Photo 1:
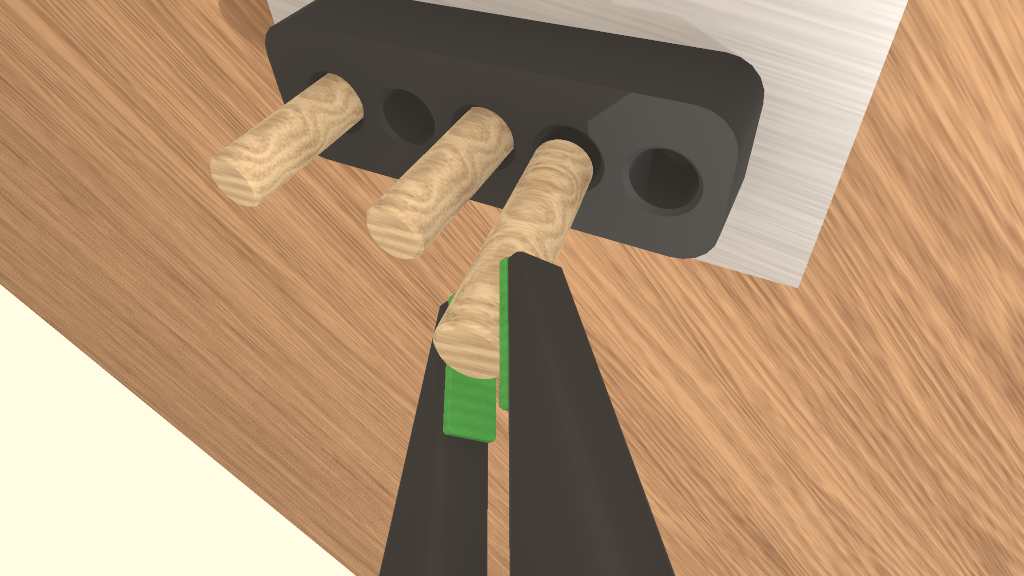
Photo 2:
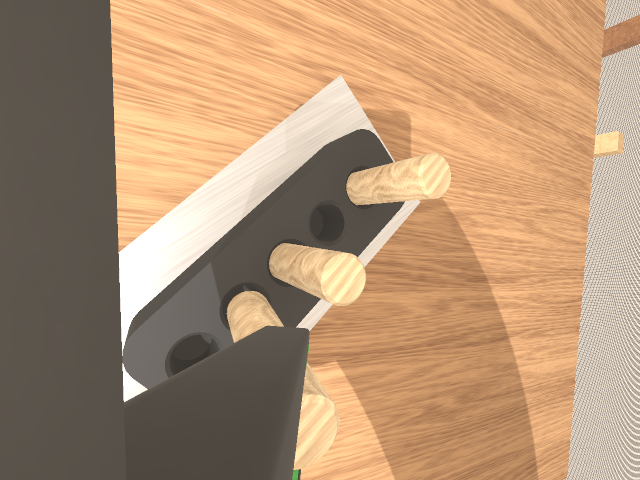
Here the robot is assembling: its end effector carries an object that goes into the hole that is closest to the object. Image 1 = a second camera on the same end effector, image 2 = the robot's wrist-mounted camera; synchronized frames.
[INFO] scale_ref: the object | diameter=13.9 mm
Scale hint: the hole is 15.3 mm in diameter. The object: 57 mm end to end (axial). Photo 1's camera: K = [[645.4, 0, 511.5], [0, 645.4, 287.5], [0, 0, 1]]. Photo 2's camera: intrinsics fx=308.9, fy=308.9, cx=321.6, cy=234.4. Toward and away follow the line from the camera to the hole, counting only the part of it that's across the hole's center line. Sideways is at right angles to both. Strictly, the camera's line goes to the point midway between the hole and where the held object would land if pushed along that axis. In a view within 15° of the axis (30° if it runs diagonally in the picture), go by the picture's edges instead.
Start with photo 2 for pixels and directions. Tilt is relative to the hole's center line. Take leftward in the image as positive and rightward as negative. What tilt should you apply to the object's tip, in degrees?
5°
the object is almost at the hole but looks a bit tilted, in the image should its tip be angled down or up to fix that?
its tip should be angled down.
